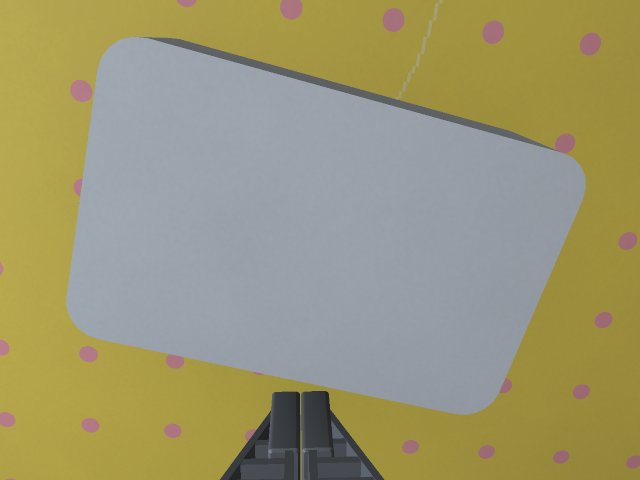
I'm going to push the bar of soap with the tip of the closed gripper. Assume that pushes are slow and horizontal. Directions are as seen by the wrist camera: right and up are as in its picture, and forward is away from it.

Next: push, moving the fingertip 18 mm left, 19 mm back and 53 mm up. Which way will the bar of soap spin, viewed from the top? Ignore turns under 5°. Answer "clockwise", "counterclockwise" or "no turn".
clockwise

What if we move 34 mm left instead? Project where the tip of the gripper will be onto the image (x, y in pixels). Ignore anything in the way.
(152, 419)
